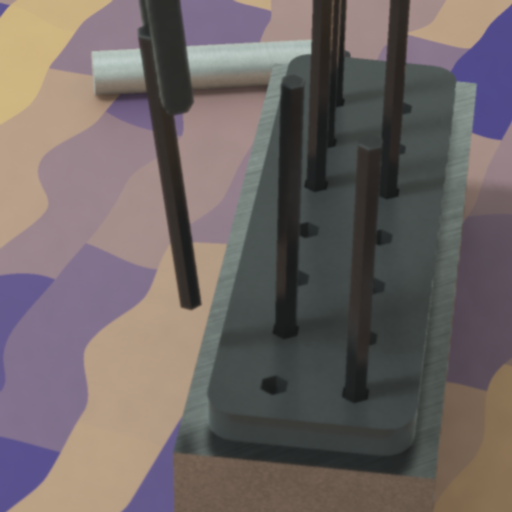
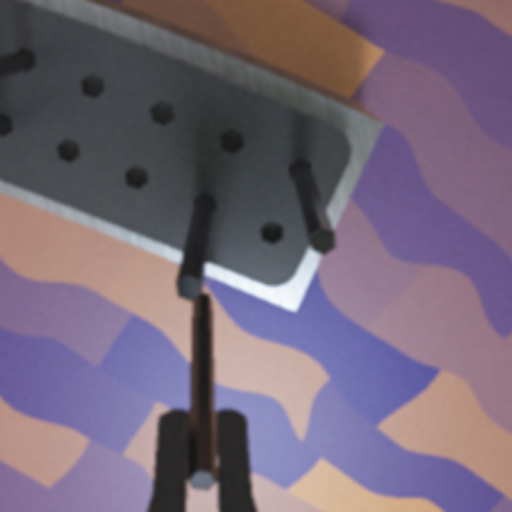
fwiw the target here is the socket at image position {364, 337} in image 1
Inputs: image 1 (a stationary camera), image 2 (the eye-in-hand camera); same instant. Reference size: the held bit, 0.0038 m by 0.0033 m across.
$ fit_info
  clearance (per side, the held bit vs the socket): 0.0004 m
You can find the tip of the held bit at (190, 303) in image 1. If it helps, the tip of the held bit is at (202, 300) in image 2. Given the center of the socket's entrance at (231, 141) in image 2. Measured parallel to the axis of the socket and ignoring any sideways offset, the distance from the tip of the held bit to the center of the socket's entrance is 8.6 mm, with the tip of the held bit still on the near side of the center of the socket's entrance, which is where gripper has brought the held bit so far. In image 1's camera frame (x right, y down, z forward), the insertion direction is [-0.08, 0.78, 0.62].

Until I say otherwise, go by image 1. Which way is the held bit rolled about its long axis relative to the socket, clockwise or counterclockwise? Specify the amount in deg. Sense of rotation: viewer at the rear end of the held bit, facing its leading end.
Counterclockwise, 14°
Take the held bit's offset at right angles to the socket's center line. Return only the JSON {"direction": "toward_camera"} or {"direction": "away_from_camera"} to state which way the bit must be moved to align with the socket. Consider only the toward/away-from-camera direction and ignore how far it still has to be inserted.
{"direction": "away_from_camera"}
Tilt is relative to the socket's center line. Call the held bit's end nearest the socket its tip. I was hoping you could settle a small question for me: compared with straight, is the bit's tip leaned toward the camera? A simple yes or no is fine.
No
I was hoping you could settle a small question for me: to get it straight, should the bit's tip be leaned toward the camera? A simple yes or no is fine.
Yes
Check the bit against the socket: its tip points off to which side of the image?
Right
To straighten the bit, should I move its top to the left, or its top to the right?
Top to the right
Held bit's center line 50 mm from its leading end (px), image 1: (151, 43)
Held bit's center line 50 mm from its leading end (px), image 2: (202, 471)
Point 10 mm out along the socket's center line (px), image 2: (231, 150)
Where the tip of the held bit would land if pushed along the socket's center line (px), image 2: (204, 285)
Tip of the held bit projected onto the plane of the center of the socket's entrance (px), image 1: (191, 344)
